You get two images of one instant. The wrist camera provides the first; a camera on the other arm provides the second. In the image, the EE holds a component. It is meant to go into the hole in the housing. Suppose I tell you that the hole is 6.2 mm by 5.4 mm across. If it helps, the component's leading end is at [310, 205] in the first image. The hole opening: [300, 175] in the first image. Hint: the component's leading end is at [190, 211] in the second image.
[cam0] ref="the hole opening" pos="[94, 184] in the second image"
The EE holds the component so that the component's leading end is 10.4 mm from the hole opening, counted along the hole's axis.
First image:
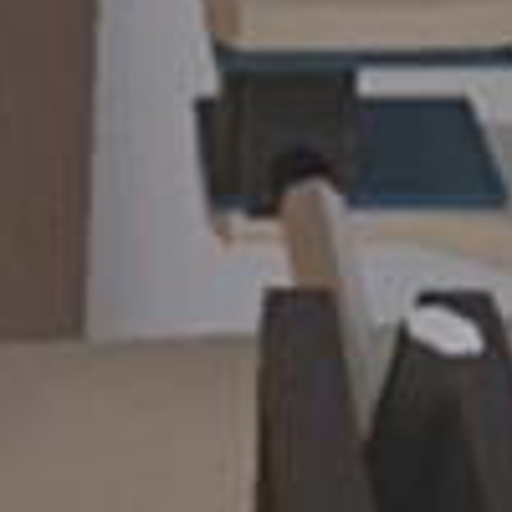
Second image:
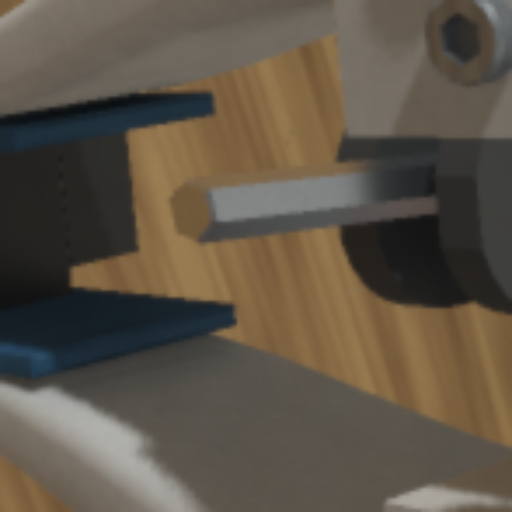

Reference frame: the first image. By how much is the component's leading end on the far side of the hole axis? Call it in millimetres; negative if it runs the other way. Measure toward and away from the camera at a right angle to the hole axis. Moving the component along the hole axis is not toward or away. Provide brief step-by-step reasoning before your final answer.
The first image: tip at [310, 205], hole at [300, 175]
The second image: tip at [190, 211], hole at [94, 184]
Let g be the gap along the axis, d the offset away from the first image's camera, and s the offset to the right in the first image
s ≈ 0.5 mm
In the first image it looks 2.5 mm out along the axis: 0.53 g + 0.85 d = 2.5
In the second image it looks 3.6 mm across the axis (down is positive): -0.94 d + 0.35 s = 3.6
Solving: g = 10.6 mm, d = -3.6 mm
So: -3.6
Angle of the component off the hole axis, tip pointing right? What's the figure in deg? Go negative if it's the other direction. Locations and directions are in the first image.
-1
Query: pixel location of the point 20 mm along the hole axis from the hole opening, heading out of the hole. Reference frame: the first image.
[322, 316]
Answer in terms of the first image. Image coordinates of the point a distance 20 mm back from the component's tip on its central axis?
[339, 341]
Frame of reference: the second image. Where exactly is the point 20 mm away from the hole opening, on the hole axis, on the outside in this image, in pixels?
[268, 148]
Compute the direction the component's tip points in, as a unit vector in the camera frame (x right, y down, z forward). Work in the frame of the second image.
[-0.79, 0.02, -0.61]
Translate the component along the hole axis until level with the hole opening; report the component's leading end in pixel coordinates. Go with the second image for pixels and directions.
[97, 232]
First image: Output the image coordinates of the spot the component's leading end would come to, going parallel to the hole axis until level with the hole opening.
[300, 137]
